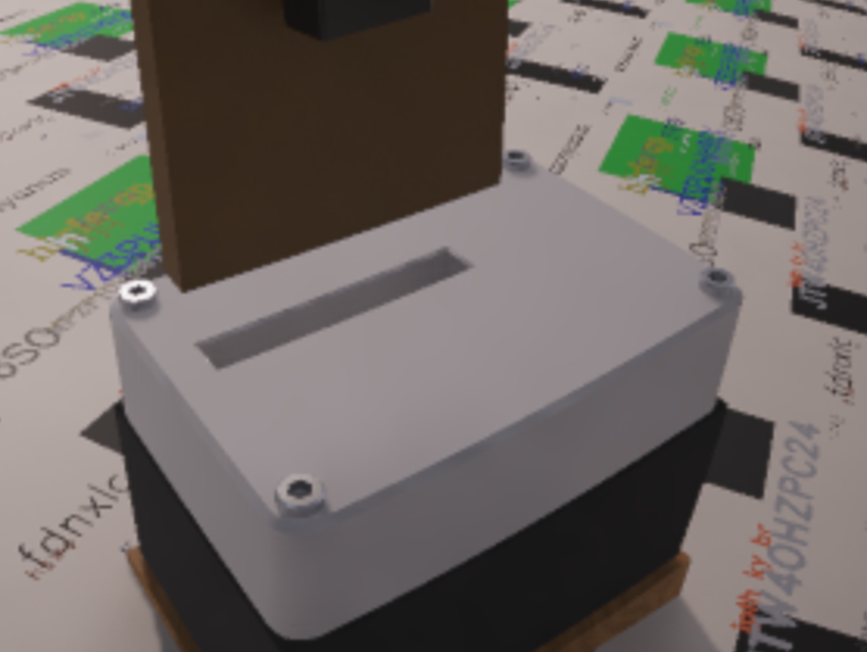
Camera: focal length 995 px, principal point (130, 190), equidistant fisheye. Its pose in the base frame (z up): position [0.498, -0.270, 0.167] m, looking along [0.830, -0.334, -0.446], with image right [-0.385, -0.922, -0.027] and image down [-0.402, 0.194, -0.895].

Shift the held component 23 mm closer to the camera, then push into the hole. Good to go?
No. That move goes the wrong way. Shift the held component 23 mm farther from the camera. Then guide it straight in.
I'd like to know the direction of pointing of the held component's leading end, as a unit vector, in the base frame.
[0.00, -0.10, -0.99]
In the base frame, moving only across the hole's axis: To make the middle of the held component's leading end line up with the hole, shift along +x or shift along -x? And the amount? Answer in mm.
+x, 19 mm
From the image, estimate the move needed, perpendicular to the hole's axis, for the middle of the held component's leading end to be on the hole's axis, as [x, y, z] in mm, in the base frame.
[19.4, -12.1, 1.2]
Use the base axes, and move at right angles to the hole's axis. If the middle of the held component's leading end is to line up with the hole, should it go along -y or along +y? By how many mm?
-y, 12 mm
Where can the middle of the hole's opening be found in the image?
(342, 304)
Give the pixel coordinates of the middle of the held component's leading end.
(343, 226)
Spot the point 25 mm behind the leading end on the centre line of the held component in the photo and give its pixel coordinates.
(338, 49)
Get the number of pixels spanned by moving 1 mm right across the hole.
6.0
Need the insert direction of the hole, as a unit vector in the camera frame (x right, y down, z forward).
[0.12, 0.87, 0.48]
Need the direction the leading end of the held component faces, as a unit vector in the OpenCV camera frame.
[0.12, 0.87, 0.48]
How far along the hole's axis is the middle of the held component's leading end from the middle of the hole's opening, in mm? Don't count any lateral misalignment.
29 mm
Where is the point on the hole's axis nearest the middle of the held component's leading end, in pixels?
(339, 147)
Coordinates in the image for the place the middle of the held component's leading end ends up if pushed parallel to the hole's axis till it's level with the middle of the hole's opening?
(343, 394)
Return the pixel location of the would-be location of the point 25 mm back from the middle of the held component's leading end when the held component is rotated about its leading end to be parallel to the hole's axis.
(338, 49)
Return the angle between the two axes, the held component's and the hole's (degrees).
0 degrees
